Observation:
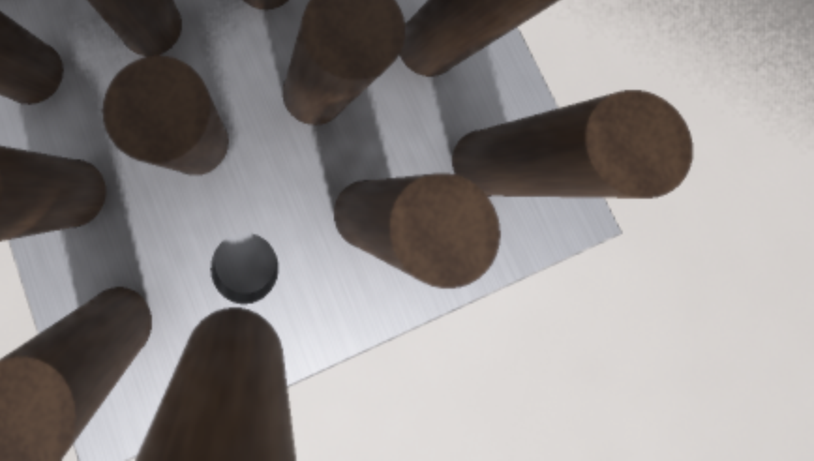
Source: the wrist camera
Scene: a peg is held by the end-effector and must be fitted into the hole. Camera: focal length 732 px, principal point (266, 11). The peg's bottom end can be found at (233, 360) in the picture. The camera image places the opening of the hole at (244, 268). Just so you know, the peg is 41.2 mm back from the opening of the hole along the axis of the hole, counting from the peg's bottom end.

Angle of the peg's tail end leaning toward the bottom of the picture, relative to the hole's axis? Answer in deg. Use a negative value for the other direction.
+1
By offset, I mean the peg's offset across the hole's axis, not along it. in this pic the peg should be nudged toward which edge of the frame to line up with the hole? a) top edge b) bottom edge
a
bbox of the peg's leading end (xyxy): [183, 307, 283, 415]
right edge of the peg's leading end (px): (283, 360)
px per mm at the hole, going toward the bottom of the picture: 6.2
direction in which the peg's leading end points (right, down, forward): [-0.01, 0.22, 0.98]
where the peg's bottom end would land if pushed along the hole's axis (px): (240, 305)
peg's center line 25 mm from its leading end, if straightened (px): (225, 429)
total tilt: 1°
